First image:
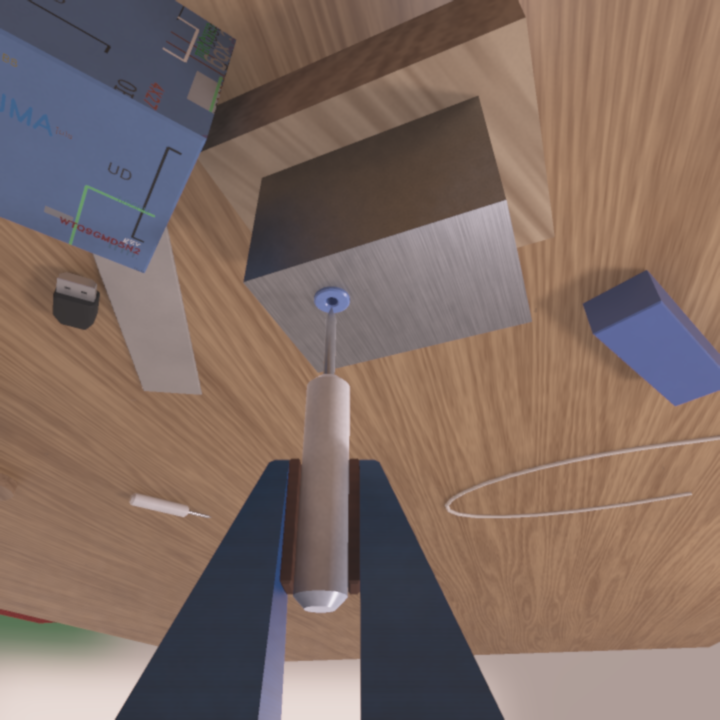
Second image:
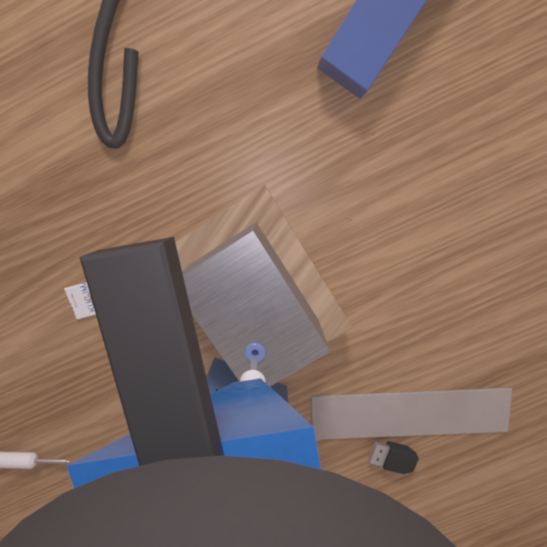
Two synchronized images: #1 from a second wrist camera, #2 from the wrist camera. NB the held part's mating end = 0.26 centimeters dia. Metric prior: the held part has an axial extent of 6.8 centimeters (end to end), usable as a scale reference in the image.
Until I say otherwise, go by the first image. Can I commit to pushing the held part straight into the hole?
Yes. It's lined up and straight, so push it straight in.
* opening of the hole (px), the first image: (331, 302)
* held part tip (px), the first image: (331, 307)
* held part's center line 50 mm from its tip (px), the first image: (323, 507)
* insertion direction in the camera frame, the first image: [0.00, -0.81, 0.59]
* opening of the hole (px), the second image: (255, 353)
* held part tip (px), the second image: (254, 355)
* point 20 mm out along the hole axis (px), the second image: (253, 375)
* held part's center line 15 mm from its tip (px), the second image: (253, 371)
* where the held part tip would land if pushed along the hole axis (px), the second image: (254, 353)
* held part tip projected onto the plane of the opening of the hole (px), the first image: (331, 302)
